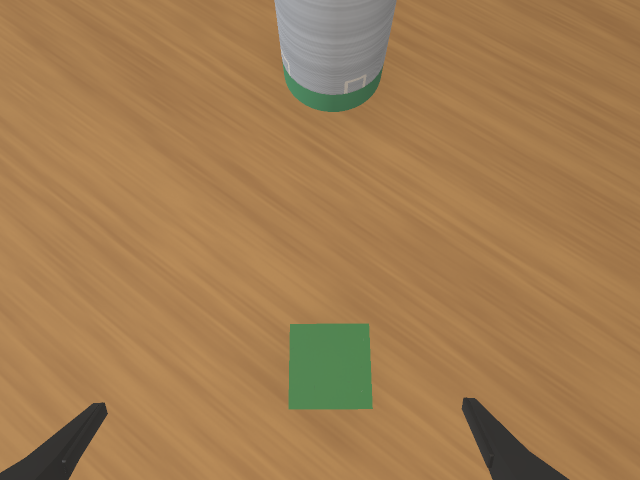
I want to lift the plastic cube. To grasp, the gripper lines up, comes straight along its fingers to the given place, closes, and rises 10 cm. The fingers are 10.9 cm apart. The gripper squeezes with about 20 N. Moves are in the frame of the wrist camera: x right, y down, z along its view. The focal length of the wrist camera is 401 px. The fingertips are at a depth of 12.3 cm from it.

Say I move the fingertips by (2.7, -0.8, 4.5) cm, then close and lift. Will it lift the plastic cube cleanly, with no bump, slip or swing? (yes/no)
yes
